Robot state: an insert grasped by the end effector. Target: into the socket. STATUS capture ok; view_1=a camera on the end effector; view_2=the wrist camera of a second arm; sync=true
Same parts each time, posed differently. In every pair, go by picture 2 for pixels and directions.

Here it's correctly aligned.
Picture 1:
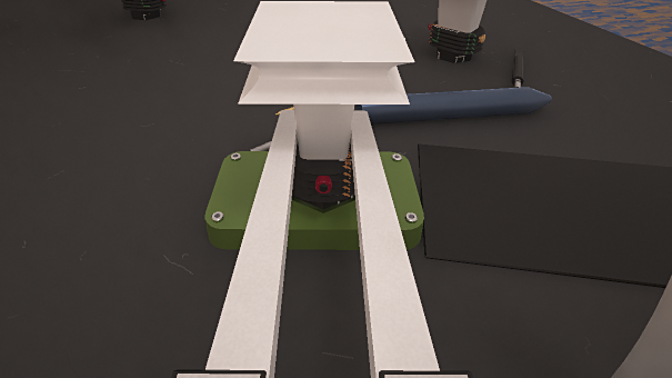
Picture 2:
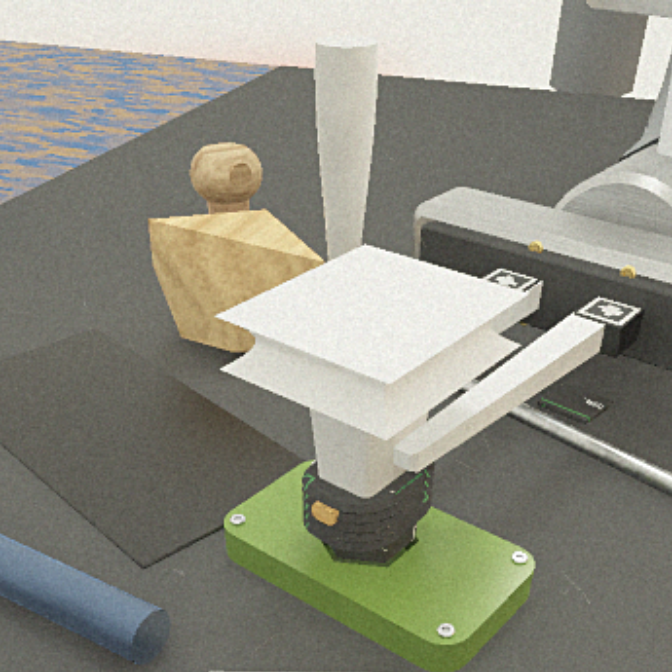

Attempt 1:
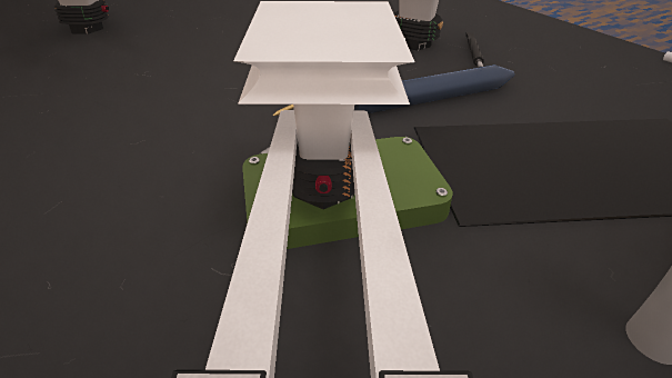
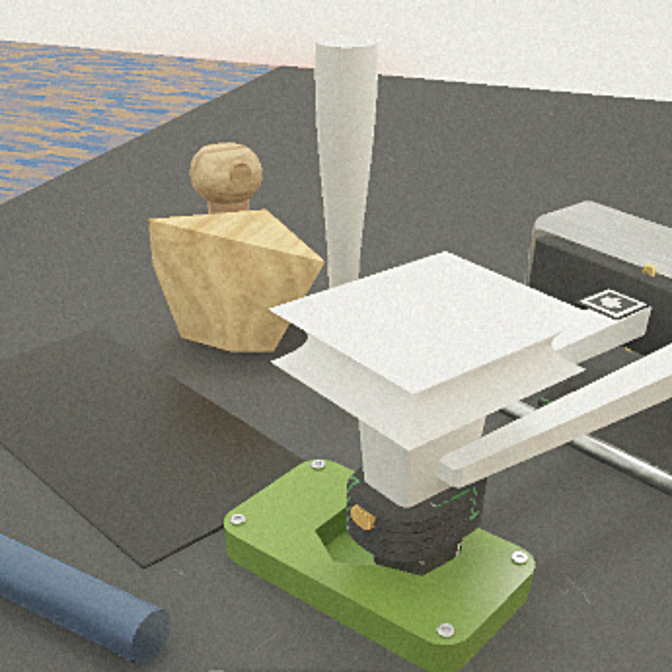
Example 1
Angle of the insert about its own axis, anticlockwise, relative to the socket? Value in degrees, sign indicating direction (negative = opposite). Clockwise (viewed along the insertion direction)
-13
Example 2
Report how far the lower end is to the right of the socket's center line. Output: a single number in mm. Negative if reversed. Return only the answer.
13.3
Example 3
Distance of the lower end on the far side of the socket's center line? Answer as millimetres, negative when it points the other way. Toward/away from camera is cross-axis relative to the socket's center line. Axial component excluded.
-4.0

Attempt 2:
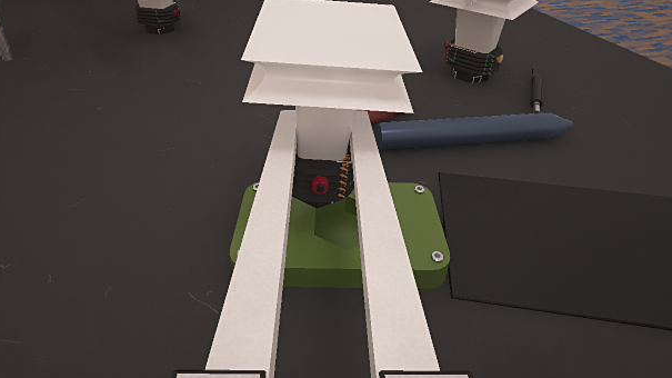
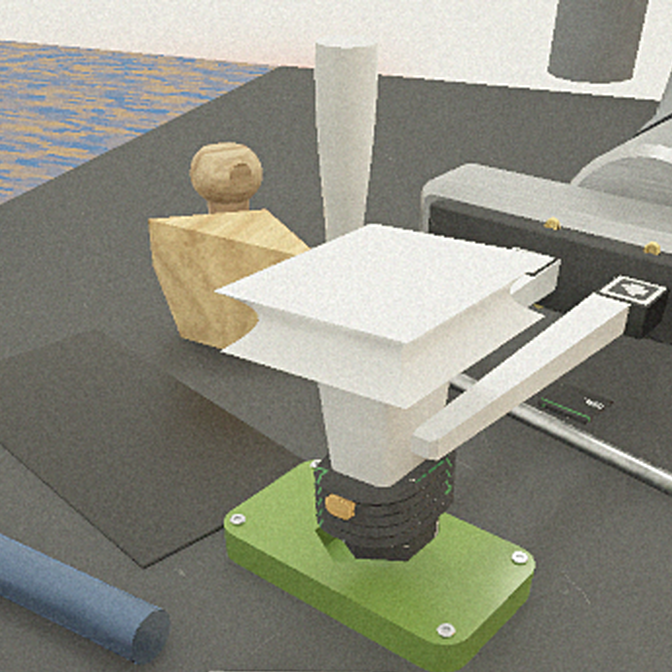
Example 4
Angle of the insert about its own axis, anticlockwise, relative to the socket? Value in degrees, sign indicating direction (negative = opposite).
1
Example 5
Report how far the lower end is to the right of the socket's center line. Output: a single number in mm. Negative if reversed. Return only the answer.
5.3
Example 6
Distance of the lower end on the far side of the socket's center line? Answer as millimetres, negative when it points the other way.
-14.2

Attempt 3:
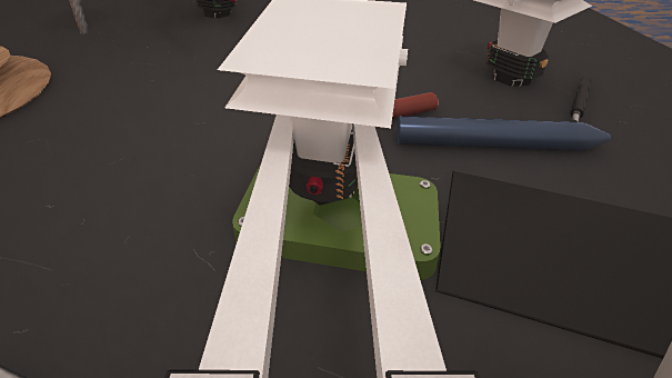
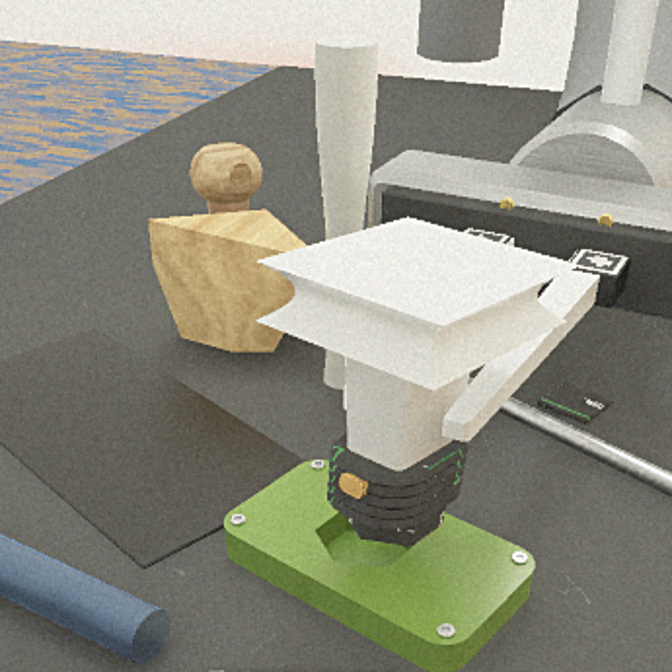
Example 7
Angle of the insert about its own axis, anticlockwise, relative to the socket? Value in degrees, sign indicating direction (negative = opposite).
-1
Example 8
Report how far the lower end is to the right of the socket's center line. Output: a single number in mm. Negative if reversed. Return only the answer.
6.8
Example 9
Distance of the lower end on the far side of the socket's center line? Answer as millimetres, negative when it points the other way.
-6.3

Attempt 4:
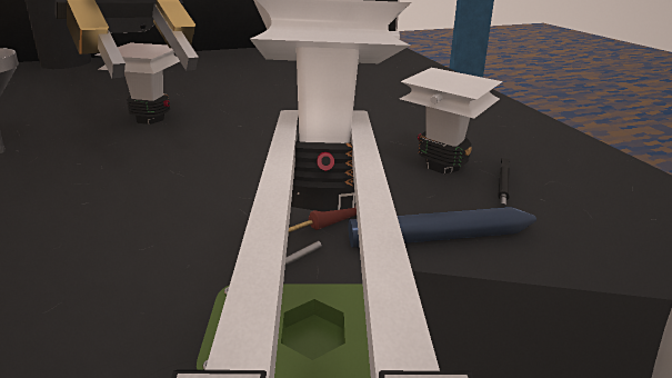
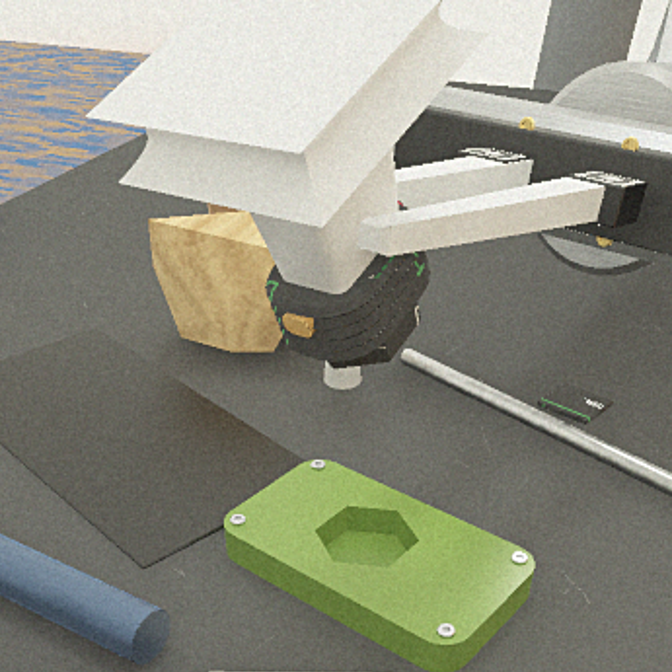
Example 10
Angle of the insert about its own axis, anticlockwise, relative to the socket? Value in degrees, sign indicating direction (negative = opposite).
3
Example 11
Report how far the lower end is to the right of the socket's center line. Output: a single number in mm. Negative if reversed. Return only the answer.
-2.6
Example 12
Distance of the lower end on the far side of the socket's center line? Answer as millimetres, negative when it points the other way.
1.8

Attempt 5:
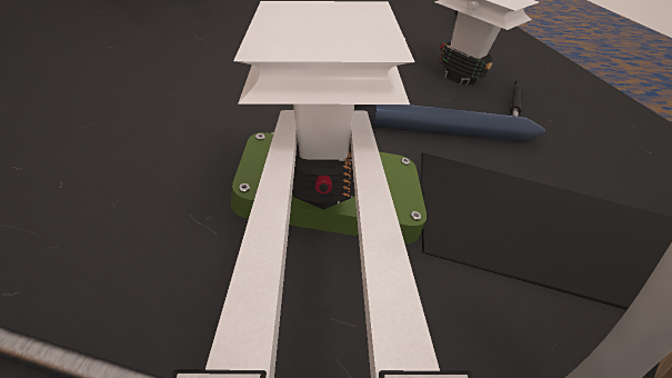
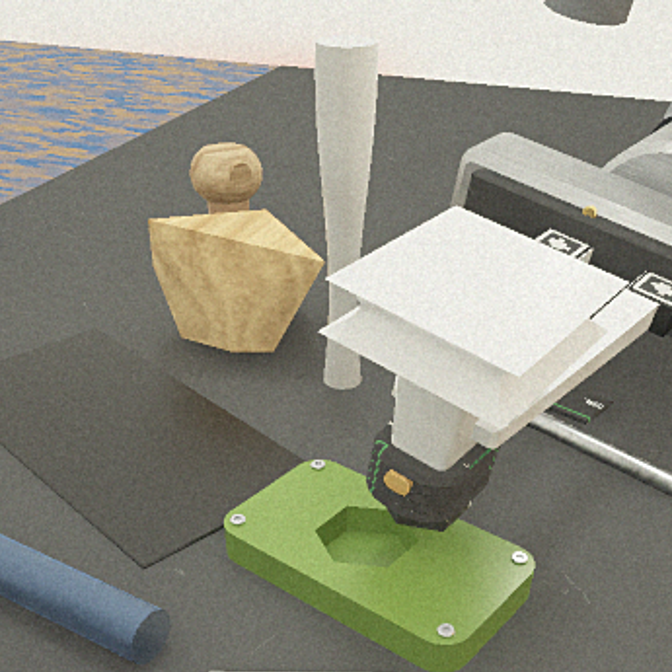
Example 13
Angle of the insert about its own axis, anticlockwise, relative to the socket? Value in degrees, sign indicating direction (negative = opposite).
3
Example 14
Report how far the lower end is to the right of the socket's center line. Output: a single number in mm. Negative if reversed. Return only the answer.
15.5
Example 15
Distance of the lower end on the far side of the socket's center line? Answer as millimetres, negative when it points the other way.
9.3
